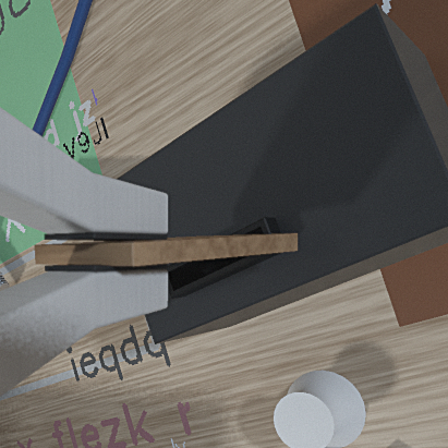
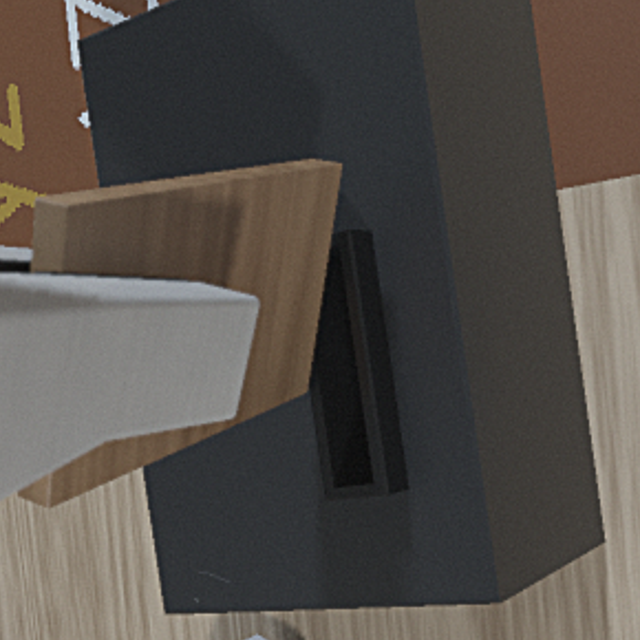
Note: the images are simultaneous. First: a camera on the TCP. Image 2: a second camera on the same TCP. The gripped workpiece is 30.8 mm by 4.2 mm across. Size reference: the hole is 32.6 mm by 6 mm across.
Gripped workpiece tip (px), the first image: (245, 242)
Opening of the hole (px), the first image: (214, 260)
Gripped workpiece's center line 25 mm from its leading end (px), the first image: (183, 247)
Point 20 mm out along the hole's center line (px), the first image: (175, 262)
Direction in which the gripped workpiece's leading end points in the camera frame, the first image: [0.74, -0.14, 0.66]
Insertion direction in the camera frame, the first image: [0.63, -0.11, 0.77]
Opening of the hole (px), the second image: (336, 368)
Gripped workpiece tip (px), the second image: (310, 279)
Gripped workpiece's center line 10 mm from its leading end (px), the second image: (274, 290)
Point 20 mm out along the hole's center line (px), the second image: (263, 376)
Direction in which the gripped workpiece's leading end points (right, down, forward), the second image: [0.60, -0.27, 0.75]
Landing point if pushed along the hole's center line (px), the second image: (324, 279)
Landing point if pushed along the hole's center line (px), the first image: (251, 242)
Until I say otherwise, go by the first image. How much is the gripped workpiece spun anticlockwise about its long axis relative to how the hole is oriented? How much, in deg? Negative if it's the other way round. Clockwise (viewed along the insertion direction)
-23
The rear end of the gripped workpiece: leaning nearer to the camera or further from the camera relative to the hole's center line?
Further
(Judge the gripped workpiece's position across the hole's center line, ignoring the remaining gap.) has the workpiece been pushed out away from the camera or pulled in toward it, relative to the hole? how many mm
pulled in toward the camera, 11.4 mm
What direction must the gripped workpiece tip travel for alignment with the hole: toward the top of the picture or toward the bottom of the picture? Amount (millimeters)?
Down, 4.5 mm
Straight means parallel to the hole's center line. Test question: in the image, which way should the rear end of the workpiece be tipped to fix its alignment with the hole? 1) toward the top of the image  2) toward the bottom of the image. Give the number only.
1
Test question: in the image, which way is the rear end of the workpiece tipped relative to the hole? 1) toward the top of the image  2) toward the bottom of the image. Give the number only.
2
